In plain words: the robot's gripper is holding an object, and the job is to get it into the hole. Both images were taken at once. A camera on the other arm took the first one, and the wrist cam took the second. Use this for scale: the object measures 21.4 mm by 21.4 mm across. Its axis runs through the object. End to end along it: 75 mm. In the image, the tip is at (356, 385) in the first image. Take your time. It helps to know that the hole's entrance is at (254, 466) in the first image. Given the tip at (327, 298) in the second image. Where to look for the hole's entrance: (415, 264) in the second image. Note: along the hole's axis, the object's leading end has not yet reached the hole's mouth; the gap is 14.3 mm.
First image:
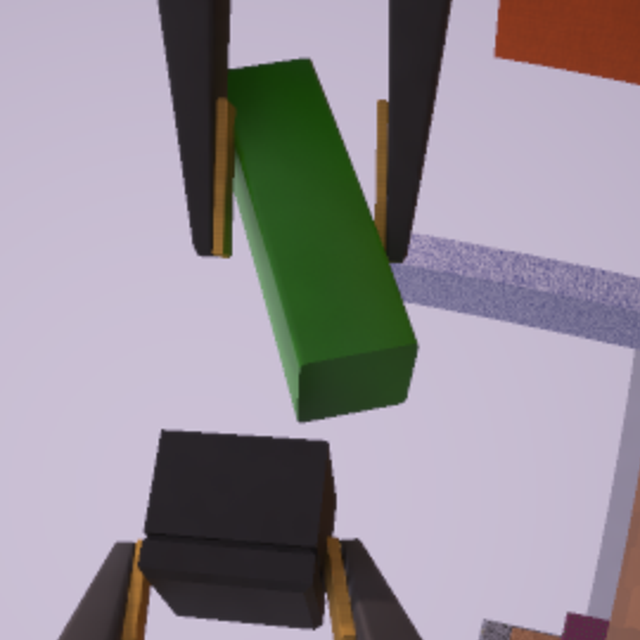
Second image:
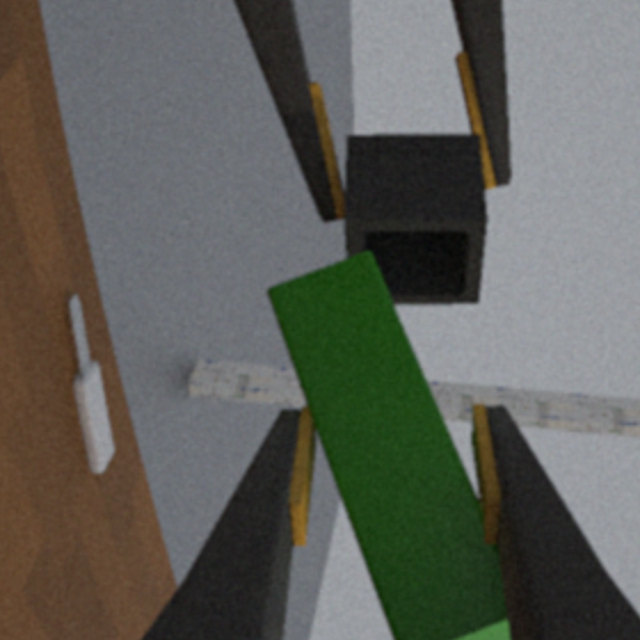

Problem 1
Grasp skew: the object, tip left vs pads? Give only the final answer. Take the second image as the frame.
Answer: Yes

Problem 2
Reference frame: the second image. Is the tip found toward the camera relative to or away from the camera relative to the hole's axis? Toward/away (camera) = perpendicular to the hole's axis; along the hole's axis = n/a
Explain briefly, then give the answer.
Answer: The second image: tip at (327, 298), hole at (415, 264)
The first image: tip at (356, 385), hole at (254, 466)
Let g be the gap along the axis, d the offset away from the second image's camera, and s the offset to the right in the second image
s ≈ -18.0 mm
In the second image it looks 6.4 mm out along the axis: 0.79 g + 0.62 d + 0.03 s = 6.4
In the first image it looks 17.1 mm out along the axis: 0.93 g - 0.35 d - 0.07 s = 17.1
Solving: g = 14.4 mm, d = -7.1 mm
Final answer: Toward

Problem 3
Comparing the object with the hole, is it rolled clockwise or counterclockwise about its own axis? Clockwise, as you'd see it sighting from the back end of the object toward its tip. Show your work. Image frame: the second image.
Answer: Across its tip, its midline runs from (277, 317) to (377, 280)
Matched to the hole, that would run from (276, 314) to (378, 283)
So it's rolled about 7° counterclockwise
Final answer: Counterclockwise

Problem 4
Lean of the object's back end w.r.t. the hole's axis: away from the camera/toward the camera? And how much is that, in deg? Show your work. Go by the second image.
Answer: If it were straight, the object would be seen about 54° from end-on
It's seen about 56° from end-on
Its back end leans 56 - 54 = 2° away from the camera, so its tip points toward the camera
Final answer: Away, 2°

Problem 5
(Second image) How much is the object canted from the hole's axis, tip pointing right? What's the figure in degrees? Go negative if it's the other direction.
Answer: -20

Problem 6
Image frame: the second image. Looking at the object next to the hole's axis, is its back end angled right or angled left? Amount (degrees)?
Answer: Right, 20°

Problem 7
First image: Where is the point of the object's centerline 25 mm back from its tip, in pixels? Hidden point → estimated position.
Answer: (321, 275)

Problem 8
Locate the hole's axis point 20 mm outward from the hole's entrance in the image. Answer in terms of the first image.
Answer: (267, 370)

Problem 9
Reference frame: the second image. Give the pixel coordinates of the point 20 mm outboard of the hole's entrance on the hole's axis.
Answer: (416, 342)

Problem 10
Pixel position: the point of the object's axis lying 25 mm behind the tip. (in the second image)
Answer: (368, 402)

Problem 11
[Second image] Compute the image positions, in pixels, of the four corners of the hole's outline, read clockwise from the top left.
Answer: (360, 231), (470, 230), (465, 295), (364, 296)

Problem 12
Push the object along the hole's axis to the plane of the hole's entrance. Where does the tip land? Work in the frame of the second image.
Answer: (329, 243)

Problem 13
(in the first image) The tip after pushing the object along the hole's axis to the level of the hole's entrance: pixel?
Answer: (348, 458)

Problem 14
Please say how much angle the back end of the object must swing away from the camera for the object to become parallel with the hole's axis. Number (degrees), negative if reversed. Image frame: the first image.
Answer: -5

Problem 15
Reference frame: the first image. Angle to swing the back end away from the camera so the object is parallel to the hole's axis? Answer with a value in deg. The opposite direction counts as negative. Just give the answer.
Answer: -5
